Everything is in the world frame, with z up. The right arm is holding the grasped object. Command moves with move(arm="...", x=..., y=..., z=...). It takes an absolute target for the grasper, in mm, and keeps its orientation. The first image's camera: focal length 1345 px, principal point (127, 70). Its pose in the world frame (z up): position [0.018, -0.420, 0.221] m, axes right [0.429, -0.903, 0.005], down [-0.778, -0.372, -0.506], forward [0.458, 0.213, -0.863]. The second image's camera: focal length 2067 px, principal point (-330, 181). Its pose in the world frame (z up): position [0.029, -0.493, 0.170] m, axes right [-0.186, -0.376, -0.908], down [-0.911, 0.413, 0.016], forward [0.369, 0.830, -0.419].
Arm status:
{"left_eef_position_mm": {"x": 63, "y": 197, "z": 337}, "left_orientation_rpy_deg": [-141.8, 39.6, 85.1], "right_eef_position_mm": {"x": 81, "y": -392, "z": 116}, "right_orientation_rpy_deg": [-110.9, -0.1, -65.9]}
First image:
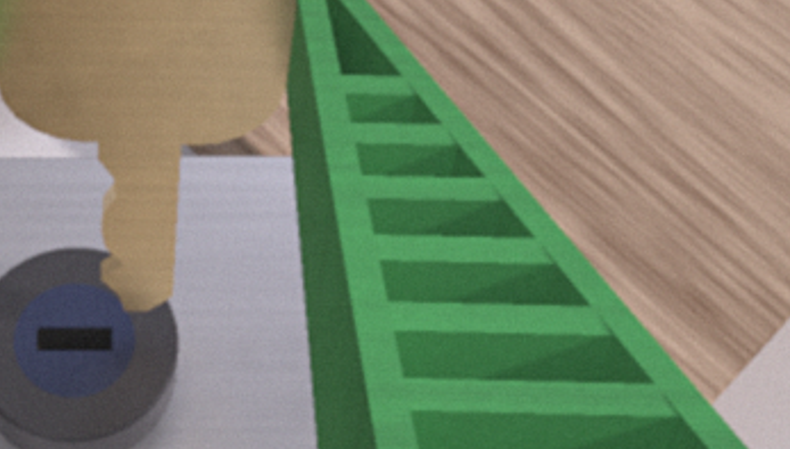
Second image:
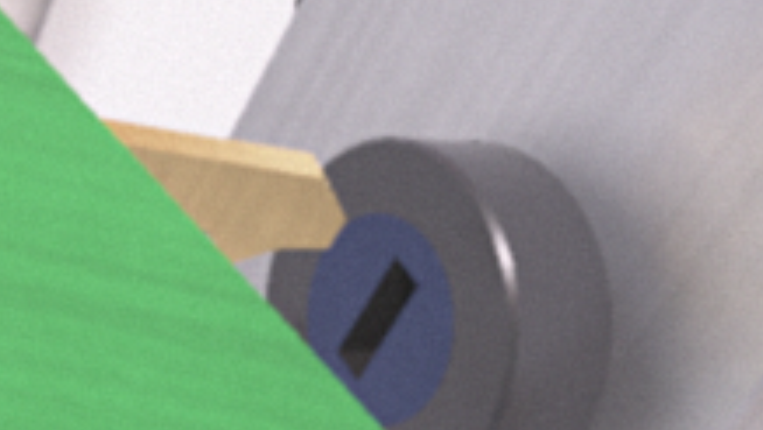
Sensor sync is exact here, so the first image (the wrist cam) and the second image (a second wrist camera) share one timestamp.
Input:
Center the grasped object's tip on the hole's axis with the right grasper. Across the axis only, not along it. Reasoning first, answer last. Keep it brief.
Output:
Now at {"x": 81, "y": -392, "z": 116}
Move by {"x": -4, "y": 6, "z": 0}
x: 81 - 4 = 77
y: -392 + 6 = -386
z: 116 + 0 = 116
Answer: move(arm="right", x=77, y=-386, z=116)
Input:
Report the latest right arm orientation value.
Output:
[-110.9, -0.1, -65.9]
